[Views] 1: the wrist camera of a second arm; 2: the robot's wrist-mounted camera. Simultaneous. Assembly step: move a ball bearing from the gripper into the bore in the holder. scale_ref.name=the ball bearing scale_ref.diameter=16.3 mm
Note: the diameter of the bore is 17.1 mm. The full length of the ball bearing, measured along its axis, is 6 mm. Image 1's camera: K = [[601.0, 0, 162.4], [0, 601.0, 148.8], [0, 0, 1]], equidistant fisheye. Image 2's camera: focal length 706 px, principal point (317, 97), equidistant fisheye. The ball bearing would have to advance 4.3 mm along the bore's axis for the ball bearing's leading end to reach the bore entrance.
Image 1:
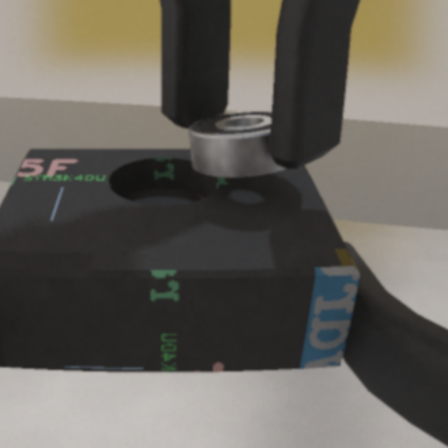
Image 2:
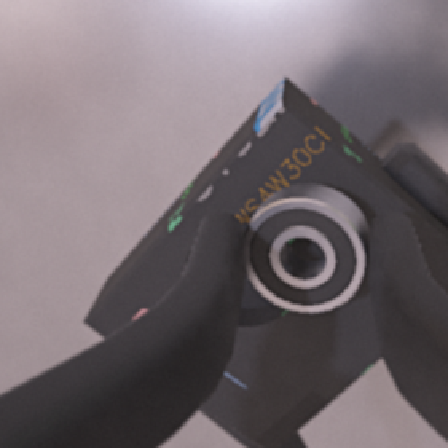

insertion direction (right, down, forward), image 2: [-0.01, -0.22, 0.98]
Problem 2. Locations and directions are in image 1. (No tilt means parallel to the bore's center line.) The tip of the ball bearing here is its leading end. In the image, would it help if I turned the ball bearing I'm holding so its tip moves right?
No
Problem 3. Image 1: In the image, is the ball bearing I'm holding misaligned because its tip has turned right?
Yes
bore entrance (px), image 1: (163, 179)
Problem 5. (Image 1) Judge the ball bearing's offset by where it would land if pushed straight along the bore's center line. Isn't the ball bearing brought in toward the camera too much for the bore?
Yes
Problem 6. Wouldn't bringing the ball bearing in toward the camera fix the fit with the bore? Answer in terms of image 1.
No
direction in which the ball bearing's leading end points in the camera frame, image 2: [0.17, -0.22, 0.96]
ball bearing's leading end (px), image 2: (310, 240)
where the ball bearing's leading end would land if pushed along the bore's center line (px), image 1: (245, 185)
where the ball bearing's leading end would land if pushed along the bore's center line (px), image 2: (310, 227)
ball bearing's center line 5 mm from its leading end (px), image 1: (244, 126)
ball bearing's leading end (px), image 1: (247, 159)
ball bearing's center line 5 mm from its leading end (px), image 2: (303, 256)
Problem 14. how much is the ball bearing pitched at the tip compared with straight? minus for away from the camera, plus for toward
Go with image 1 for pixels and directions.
+7°
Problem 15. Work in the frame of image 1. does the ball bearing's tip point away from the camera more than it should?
no
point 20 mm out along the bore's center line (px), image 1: (163, 51)
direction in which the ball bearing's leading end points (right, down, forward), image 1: [0.12, 0.96, 0.25]
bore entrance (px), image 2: (242, 276)
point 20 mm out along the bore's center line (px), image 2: (229, 352)
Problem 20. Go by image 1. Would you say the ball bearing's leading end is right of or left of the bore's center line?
right
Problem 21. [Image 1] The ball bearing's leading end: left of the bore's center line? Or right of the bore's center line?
right
